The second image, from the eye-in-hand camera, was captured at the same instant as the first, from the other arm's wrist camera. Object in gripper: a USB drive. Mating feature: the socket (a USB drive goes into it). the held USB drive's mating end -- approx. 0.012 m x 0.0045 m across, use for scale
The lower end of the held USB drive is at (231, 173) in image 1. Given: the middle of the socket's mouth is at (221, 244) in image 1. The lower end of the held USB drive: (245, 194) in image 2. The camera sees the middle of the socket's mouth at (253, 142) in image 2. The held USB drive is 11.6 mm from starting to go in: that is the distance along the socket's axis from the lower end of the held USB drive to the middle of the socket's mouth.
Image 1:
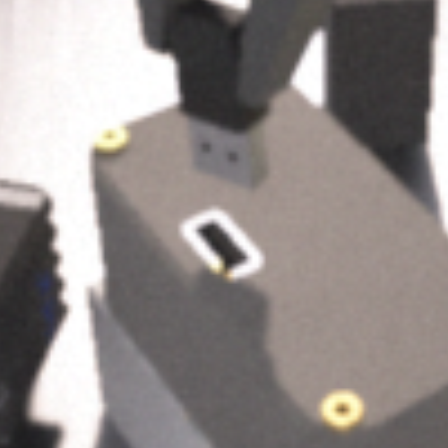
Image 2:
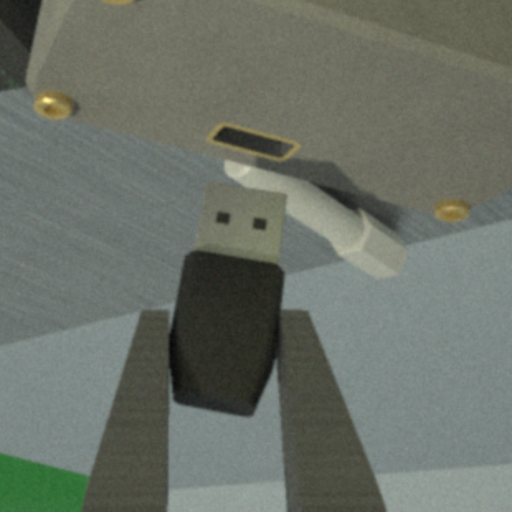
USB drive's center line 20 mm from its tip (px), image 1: (219, 69)
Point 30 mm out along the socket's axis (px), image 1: (214, 103)
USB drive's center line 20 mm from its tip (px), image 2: (225, 322)
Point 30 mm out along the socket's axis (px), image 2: (247, 327)
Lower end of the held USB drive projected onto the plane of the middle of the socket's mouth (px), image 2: (248, 127)
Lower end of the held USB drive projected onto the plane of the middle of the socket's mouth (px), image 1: (233, 225)

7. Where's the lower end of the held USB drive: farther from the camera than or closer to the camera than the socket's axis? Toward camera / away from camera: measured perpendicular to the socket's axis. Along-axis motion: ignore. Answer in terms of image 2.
Closer

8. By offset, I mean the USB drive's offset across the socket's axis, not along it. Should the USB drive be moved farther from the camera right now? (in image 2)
Yes

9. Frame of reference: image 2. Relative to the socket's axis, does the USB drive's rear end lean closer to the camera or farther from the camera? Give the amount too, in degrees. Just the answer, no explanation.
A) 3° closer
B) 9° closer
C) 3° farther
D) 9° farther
A

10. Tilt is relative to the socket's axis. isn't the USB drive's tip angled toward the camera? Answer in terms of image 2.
no

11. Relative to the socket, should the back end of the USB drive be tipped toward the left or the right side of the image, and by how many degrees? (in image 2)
Toward the right side, 6 degrees

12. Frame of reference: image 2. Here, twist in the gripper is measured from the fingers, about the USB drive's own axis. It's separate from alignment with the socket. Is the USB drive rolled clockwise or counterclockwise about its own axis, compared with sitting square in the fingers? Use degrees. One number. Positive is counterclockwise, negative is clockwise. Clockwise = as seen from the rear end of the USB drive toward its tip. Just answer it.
0

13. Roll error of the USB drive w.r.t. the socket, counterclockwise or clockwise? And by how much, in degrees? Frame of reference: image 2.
22° counterclockwise

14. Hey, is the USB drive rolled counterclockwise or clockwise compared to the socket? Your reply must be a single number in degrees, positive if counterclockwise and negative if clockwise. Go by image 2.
22

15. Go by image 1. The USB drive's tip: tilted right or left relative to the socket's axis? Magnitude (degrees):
3° right

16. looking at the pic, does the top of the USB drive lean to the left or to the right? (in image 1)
left

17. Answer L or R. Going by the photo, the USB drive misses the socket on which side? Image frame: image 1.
R

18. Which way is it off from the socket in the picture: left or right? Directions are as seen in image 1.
Right
